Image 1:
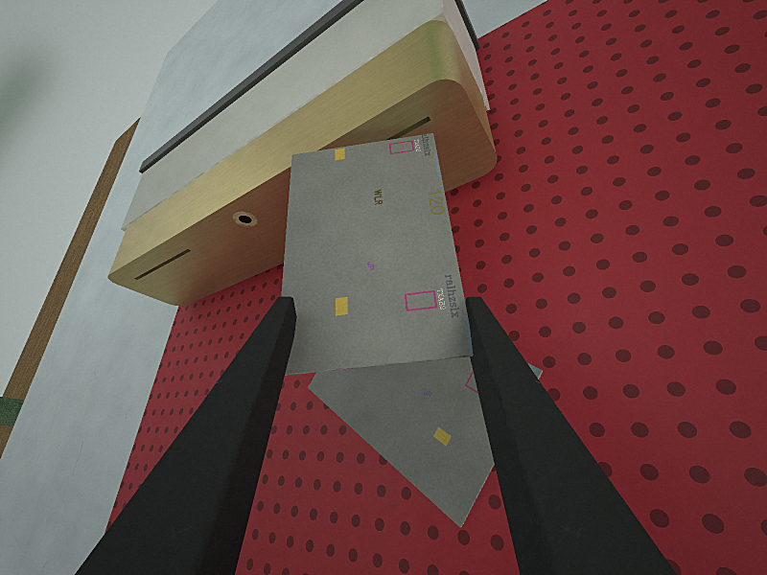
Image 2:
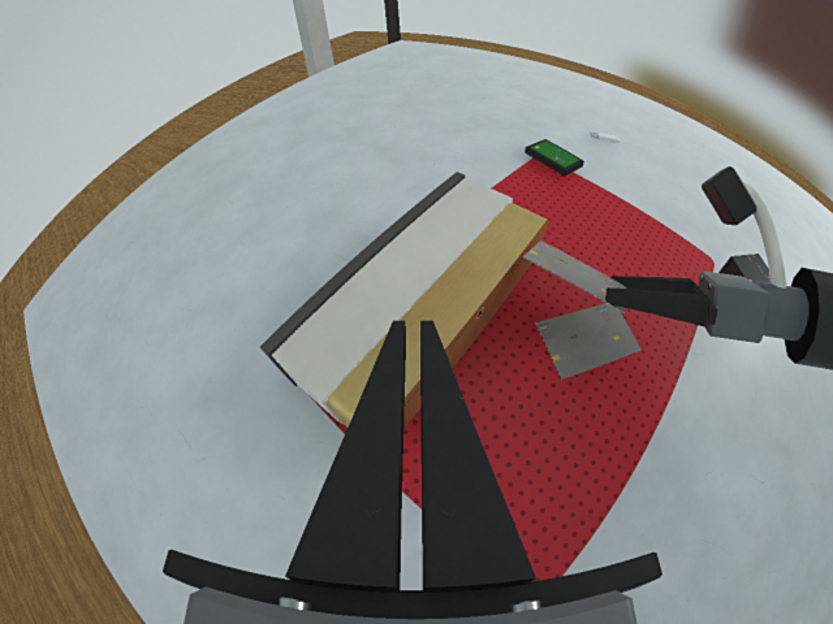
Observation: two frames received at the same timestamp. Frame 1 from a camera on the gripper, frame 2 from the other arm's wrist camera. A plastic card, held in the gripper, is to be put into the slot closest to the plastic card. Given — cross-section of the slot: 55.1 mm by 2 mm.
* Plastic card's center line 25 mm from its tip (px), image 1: (364, 194)
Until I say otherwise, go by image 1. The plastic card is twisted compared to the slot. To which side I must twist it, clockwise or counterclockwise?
Counterclockwise
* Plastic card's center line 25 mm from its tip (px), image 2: (559, 262)
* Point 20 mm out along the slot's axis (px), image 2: (547, 264)
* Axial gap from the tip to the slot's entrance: 3.3 mm
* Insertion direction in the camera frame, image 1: [-0.02, -0.87, 0.49]
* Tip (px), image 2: (532, 248)
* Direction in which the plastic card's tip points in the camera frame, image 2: [-0.81, -0.48, 0.34]
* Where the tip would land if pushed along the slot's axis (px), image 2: (528, 246)
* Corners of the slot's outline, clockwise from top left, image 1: (314, 179), (427, 116), (430, 120), (317, 182)
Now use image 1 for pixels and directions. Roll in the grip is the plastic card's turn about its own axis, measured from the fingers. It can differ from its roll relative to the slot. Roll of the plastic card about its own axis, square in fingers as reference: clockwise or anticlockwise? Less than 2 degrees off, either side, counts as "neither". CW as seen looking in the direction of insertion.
Anticlockwise
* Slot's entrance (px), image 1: (367, 152)
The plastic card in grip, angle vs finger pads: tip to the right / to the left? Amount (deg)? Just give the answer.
4 degrees left
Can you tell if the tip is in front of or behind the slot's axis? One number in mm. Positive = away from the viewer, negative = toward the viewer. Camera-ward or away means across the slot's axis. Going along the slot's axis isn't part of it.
-6.4
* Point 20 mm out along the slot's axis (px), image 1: (367, 189)
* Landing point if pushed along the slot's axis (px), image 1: (361, 138)
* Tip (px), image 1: (361, 144)
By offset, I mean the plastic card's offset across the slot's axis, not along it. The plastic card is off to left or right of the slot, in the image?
Left
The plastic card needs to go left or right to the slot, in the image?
Right
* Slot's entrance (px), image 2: (526, 253)
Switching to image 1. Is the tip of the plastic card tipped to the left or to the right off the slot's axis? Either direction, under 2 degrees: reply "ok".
Left
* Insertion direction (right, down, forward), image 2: [-0.79, -0.49, 0.37]
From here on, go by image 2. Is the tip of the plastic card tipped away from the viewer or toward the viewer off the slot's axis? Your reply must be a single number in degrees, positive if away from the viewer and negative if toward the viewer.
-2
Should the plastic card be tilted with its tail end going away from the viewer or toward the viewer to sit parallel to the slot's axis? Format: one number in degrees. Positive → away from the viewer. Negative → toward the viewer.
-2
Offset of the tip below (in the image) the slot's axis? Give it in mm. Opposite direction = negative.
-6.0
